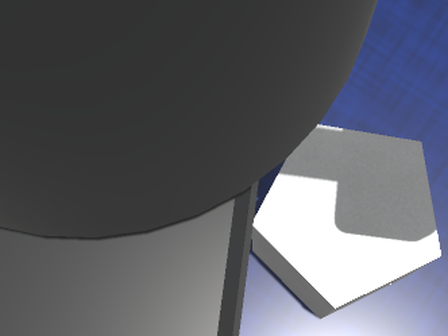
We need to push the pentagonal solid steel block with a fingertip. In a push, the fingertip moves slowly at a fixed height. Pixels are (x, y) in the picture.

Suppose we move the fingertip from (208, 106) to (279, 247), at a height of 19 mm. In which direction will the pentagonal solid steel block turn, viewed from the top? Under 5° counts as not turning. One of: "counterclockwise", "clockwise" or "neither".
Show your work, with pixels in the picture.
In the picture, it goes mostly down.
The center of mass is at (341, 225).
The push's line passes left of the center of mass.
Pushing down, left of the center of mass, turns it counterclockwise.
Answer: counterclockwise
